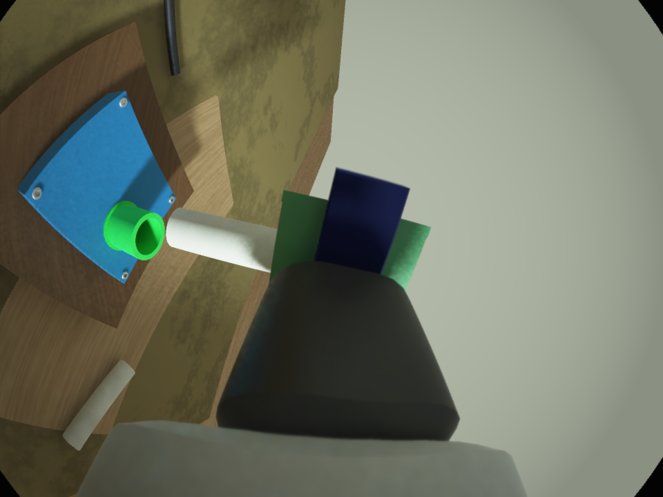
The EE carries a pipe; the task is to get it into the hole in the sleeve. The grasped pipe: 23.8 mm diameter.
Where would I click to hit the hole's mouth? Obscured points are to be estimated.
(149, 236)
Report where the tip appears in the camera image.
(177, 227)
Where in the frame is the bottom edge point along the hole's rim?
(143, 255)
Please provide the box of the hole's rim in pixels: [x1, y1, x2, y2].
[135, 218, 161, 255]
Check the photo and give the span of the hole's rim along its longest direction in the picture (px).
38
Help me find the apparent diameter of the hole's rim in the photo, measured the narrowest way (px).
24
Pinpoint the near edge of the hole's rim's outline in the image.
(136, 232)
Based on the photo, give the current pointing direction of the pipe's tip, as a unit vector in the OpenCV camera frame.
[-0.97, -0.22, -0.06]
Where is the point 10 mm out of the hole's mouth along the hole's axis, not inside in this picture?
(159, 241)
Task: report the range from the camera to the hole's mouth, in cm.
16.8 cm
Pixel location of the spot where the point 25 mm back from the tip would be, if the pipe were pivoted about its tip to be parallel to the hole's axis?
(209, 238)
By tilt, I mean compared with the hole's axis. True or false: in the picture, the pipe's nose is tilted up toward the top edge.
False
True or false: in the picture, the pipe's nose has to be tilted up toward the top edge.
True
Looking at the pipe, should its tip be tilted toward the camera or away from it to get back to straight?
away
